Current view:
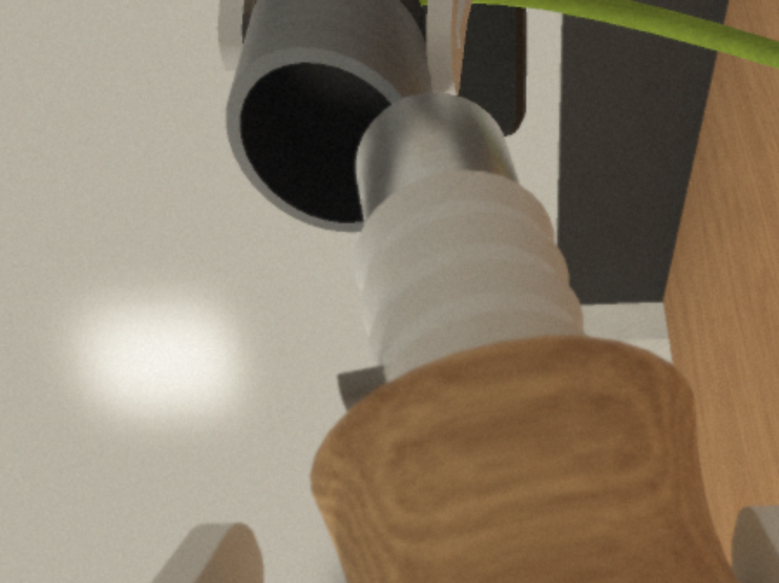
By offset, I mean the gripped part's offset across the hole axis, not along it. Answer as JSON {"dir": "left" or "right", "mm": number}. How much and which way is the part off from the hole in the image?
{"dir": "right", "mm": 14}
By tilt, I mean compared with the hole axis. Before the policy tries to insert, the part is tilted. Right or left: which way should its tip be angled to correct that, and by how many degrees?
Right, 11 degrees
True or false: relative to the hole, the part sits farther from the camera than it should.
False
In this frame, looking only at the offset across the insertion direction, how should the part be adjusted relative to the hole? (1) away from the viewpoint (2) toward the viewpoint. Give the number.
1
